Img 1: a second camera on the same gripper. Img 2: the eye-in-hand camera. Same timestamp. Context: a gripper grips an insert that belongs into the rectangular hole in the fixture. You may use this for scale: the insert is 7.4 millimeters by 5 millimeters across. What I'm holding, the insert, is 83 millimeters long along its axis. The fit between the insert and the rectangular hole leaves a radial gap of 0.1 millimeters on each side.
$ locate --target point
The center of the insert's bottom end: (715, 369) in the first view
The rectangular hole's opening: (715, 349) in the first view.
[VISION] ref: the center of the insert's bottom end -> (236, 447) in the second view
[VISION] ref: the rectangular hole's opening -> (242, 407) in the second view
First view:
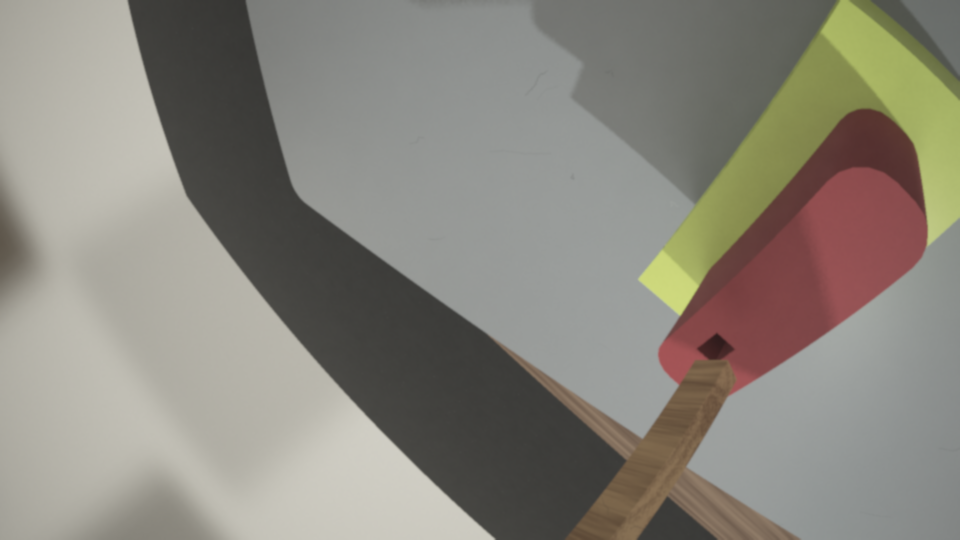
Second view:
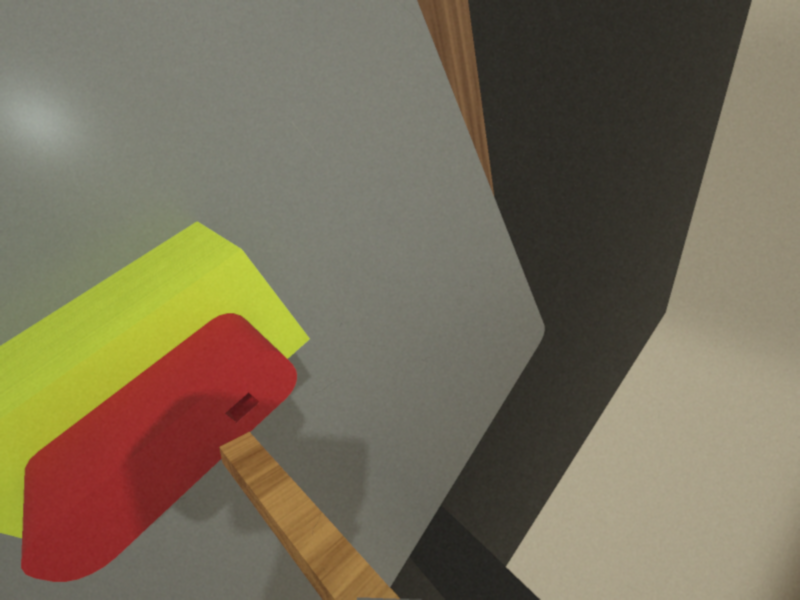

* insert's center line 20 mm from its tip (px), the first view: (663, 454)
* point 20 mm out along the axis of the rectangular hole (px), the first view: (674, 420)
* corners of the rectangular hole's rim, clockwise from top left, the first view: (696, 349), (716, 333), (734, 349), (713, 364)
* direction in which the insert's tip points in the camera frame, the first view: [0.67, -0.59, 0.45]
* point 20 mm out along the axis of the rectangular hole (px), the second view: (274, 452)
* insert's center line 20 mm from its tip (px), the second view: (276, 496)
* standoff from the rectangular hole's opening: 9.8 mm
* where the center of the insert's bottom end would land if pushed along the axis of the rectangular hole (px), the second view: (222, 425)
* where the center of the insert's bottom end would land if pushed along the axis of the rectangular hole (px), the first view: (733, 336)

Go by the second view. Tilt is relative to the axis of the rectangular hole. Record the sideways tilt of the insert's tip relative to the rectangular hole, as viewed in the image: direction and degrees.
Left, 5°

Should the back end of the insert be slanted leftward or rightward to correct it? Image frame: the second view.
It should be slanted leftward.

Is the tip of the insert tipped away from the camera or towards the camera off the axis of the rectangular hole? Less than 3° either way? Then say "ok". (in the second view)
ok

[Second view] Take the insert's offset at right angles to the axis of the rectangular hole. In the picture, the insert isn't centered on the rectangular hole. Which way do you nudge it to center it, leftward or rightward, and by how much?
Rightward, 6.2 mm

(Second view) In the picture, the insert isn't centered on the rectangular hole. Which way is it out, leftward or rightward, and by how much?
Leftward, 6.2 mm

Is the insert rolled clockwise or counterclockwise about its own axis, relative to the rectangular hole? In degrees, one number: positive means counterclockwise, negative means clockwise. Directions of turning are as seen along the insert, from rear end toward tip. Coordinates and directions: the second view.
-29

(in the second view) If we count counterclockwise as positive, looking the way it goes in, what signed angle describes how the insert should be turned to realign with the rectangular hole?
29°

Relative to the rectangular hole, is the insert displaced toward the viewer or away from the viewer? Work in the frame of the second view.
Away from the viewer

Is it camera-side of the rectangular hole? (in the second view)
No.

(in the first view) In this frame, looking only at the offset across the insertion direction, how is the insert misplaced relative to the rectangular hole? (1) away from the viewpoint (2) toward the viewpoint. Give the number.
2
